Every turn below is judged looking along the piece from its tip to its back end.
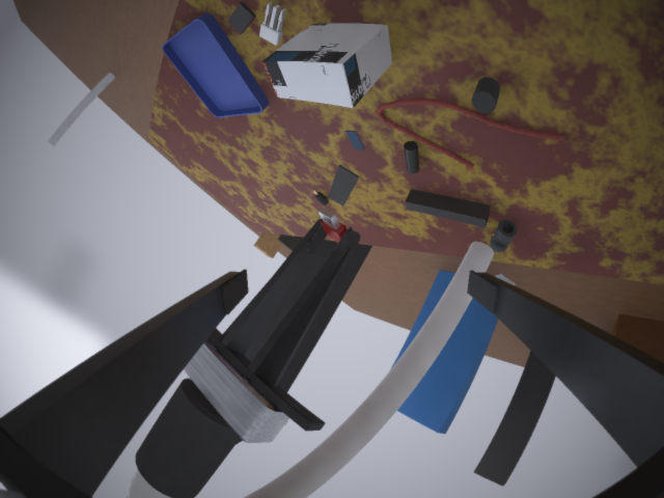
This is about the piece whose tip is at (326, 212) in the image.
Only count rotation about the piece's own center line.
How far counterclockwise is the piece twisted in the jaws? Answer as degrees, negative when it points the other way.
-8
